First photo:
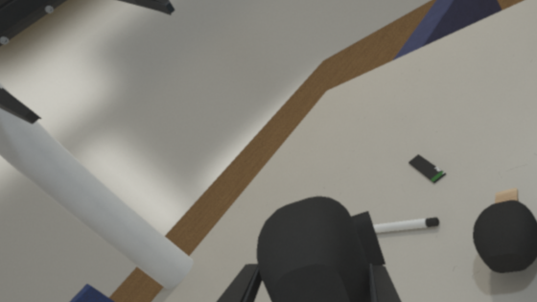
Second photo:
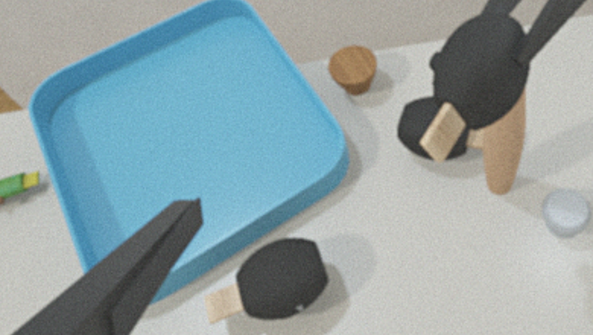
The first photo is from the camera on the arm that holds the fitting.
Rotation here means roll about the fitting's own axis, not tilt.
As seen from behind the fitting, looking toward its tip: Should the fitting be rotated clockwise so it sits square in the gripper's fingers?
yes

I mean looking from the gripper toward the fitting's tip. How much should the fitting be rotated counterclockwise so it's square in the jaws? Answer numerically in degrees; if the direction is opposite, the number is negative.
-18
